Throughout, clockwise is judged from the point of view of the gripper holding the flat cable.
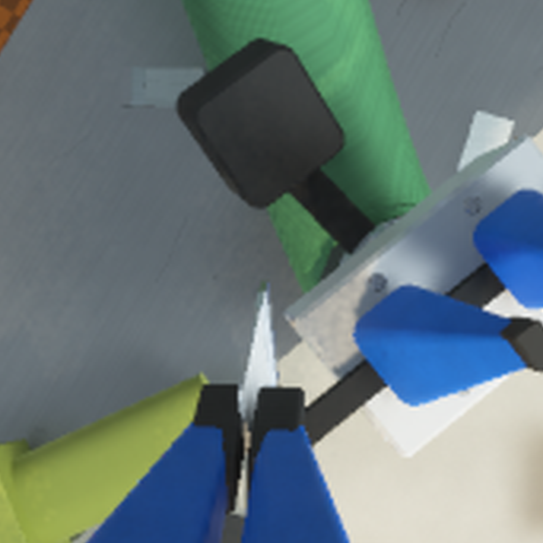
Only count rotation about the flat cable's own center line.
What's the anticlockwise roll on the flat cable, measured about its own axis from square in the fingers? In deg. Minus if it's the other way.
7
